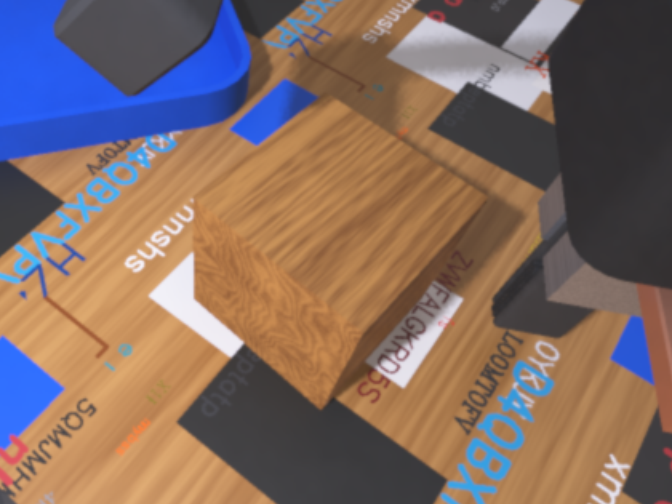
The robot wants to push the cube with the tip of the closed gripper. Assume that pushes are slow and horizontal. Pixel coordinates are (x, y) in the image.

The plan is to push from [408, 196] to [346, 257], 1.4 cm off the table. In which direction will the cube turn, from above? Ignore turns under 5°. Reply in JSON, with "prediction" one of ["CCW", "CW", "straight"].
{"prediction": "straight"}
